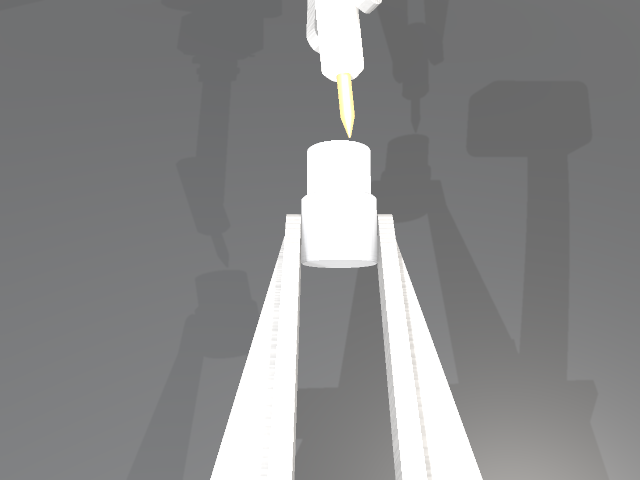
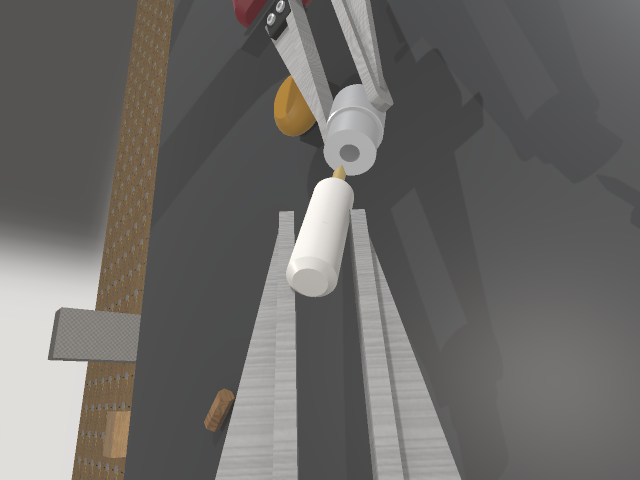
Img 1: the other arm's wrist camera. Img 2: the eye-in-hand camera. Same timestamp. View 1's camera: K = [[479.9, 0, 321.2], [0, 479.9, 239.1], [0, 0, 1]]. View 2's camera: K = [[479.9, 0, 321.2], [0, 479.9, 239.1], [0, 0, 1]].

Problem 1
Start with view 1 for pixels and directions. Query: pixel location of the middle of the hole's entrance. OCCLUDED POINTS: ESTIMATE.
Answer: (338, 151)
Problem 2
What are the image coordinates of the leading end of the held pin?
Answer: (349, 137)
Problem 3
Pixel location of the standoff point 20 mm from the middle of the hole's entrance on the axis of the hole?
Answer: (338, 87)
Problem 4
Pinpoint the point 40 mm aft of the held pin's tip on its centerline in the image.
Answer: (336, 7)
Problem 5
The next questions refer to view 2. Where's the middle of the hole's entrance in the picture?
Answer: (349, 153)
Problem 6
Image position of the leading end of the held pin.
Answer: (341, 165)
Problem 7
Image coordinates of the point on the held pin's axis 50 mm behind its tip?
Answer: (318, 252)
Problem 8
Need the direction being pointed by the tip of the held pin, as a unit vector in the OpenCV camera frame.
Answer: [0.15, -0.57, 0.81]
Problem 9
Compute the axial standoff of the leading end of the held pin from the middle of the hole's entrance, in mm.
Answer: 4.4 mm
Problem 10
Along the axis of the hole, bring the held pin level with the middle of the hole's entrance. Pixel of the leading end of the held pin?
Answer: (343, 159)
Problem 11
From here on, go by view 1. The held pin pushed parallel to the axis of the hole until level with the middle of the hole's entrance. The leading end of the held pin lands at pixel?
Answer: (349, 151)
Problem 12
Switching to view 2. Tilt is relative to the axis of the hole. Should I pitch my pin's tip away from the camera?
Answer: No.
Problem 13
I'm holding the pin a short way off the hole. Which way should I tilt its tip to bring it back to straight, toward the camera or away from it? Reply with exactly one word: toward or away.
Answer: toward
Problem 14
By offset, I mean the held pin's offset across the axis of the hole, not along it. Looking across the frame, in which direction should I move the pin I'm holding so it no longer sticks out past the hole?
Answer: To the right.
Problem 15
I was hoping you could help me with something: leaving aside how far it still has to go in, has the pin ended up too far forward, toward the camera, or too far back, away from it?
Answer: back
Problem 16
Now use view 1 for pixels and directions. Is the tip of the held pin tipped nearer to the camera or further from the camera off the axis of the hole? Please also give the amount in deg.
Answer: further, 4.5°
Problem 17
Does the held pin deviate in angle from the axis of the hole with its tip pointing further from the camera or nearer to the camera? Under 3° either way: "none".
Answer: further
